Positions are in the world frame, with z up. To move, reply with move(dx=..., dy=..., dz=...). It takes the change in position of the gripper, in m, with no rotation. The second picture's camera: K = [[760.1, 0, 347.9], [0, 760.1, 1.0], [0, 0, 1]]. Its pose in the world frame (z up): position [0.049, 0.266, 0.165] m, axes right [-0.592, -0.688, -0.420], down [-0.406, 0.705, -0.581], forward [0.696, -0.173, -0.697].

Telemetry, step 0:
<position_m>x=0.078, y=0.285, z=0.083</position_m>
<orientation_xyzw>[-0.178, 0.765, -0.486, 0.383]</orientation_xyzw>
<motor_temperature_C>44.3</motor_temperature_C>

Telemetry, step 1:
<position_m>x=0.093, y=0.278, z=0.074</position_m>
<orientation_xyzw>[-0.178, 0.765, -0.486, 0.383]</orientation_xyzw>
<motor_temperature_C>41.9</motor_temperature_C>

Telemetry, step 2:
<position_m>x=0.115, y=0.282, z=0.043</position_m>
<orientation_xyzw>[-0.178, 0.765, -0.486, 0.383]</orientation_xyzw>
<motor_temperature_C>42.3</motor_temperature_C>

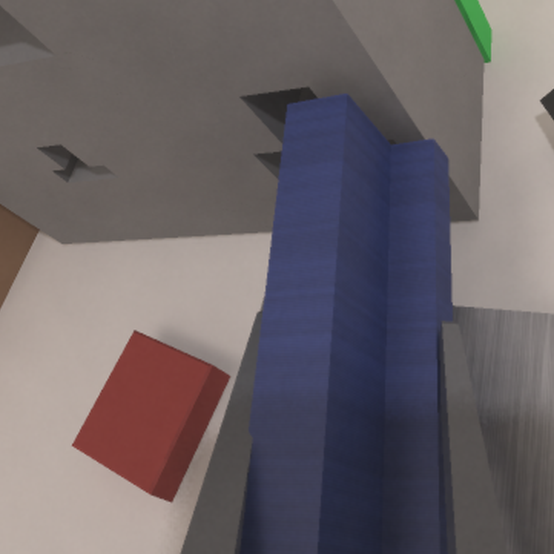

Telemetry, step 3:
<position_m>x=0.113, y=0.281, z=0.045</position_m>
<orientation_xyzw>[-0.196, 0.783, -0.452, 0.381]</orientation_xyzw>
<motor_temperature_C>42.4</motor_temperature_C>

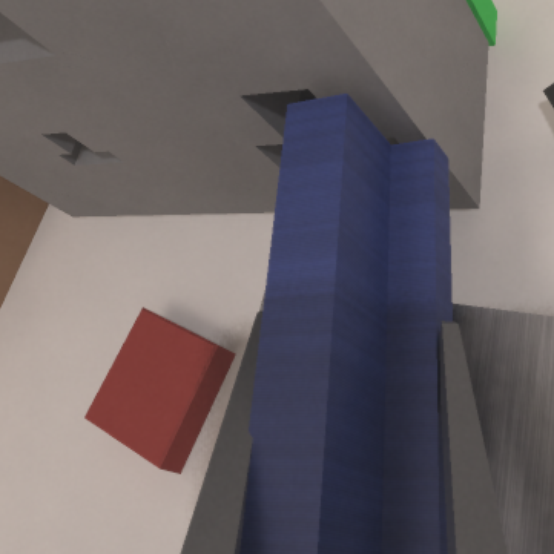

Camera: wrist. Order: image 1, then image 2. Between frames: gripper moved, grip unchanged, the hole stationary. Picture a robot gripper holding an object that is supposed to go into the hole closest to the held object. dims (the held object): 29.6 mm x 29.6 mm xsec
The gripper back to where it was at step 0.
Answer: move(dx=-0.035, dy=0.004, dz=0.038)
